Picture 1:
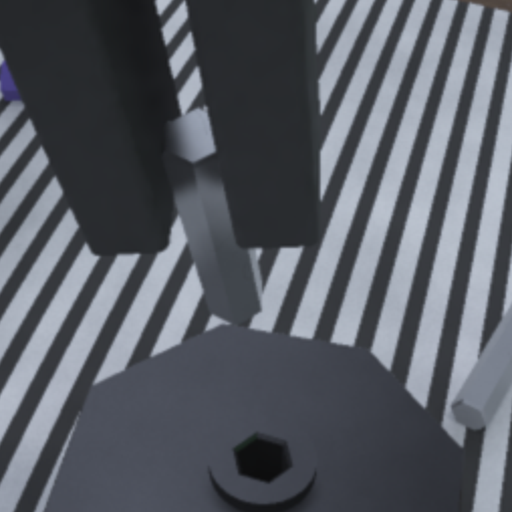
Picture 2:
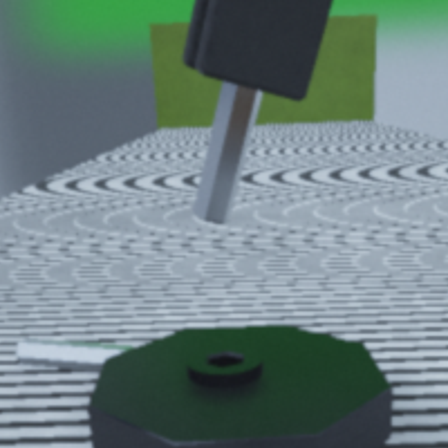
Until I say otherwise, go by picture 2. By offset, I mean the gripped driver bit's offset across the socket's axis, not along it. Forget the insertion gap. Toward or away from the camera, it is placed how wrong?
Too much toward the camera

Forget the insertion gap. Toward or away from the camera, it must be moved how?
Away from the camera

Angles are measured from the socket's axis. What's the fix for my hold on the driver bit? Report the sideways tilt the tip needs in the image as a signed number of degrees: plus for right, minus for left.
17°

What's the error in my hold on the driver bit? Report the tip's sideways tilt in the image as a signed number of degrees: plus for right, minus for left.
-17°

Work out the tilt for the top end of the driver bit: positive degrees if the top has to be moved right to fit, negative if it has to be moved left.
-17°

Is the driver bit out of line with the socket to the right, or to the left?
left

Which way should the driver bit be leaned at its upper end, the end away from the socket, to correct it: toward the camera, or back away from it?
Back away from it

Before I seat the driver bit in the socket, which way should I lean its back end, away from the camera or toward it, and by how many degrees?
Away from the camera, by 4 degrees.
